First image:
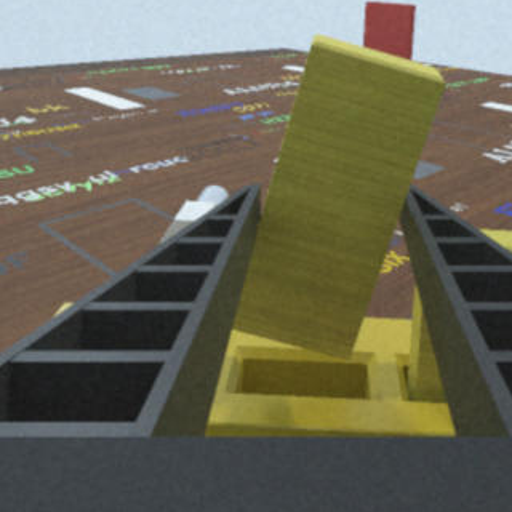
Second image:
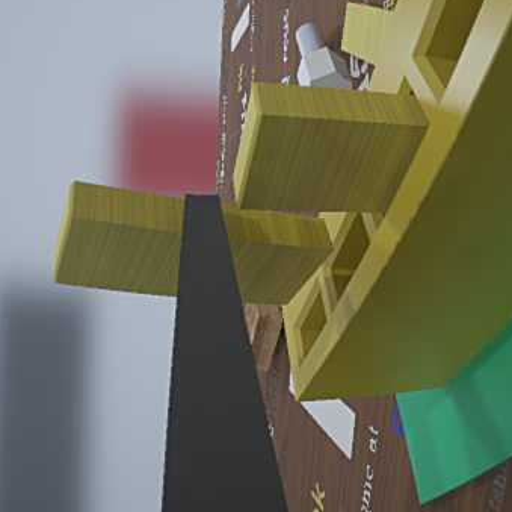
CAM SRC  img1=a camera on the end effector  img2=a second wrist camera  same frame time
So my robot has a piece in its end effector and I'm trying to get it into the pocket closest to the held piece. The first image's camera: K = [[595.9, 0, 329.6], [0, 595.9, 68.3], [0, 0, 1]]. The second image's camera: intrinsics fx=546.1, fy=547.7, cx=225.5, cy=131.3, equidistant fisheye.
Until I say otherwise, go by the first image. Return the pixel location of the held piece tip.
(290, 331)

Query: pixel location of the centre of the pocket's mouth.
(304, 371)

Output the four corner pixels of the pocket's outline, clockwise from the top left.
(243, 350), (367, 356), (371, 393), (234, 387)

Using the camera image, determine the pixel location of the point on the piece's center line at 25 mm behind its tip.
(320, 237)

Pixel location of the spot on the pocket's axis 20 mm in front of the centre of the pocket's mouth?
(308, 291)

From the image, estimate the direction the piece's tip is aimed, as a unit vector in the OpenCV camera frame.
[-0.28, 0.94, 0.21]

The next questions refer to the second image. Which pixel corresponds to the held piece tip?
(307, 264)

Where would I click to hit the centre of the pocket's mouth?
(343, 256)

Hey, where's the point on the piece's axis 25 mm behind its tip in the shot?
(225, 256)

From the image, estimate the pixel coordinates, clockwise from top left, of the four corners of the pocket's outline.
(354, 203), (366, 242), (332, 305), (324, 268)

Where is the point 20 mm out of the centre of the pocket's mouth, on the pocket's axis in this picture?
(274, 256)

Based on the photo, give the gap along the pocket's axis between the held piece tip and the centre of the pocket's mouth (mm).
9.8

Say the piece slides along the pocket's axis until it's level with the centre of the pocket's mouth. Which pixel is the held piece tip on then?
(339, 264)

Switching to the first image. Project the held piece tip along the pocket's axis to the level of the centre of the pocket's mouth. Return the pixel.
(288, 370)

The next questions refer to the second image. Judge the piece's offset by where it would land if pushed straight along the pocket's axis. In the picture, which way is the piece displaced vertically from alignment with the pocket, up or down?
Down

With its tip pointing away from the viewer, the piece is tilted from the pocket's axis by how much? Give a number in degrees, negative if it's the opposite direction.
13

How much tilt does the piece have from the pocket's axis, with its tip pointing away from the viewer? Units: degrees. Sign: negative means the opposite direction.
13

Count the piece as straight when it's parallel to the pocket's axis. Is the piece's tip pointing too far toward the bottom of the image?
Yes

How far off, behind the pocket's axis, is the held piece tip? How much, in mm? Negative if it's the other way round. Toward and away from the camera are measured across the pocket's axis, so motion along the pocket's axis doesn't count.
3.1

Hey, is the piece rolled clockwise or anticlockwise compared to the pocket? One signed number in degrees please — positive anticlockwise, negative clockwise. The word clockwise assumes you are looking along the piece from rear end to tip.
0

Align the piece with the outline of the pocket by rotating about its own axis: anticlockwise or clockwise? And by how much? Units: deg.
0°
